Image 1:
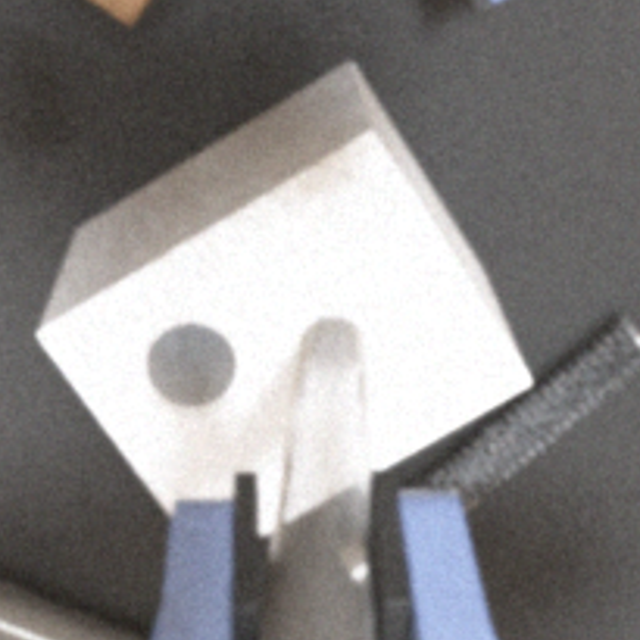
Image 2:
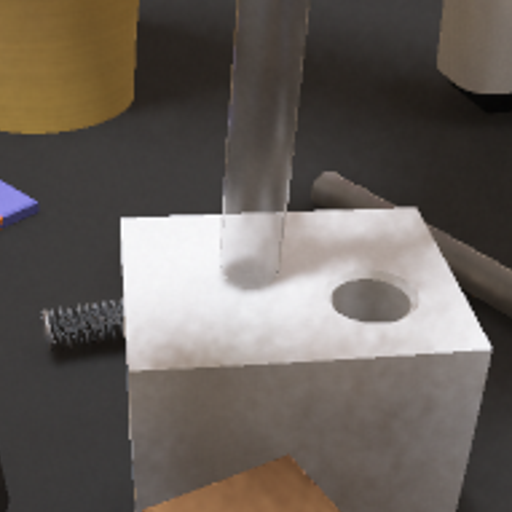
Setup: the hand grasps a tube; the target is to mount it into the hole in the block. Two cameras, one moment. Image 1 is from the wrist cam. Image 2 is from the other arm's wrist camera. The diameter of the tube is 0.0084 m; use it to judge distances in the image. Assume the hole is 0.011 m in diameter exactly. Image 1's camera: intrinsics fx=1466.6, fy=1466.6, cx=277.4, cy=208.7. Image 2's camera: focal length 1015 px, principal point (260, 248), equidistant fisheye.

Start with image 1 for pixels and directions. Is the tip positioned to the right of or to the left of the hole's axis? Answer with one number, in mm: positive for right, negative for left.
16.8

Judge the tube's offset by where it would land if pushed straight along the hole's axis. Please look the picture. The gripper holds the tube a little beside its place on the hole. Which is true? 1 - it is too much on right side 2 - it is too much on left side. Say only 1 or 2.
1

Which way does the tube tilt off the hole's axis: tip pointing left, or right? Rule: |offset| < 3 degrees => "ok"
Right

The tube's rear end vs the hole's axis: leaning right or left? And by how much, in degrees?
4 degrees left

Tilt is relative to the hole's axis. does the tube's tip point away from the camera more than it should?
yes

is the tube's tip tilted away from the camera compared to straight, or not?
yes

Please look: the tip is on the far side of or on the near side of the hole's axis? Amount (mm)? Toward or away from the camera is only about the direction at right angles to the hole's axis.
3.2 mm to the near side

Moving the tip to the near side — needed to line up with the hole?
No

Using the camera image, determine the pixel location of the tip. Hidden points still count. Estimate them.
(333, 345)

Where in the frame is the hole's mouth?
(191, 368)

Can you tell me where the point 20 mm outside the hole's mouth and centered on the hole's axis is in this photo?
(183, 444)

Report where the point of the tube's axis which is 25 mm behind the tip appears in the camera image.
(328, 427)

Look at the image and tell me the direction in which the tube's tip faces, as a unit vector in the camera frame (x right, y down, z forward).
[0.06, -0.24, 0.97]

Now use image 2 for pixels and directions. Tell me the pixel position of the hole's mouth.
(371, 295)

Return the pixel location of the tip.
(248, 270)

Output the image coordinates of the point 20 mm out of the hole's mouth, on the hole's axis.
(386, 162)

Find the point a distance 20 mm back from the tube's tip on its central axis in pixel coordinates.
(260, 144)

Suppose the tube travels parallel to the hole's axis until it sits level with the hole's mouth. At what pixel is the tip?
(248, 275)

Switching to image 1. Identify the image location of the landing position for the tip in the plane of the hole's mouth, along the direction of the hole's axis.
(333, 342)

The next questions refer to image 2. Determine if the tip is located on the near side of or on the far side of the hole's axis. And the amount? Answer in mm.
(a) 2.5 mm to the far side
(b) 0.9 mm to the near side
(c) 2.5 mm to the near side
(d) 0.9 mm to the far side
a

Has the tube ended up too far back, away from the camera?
Yes
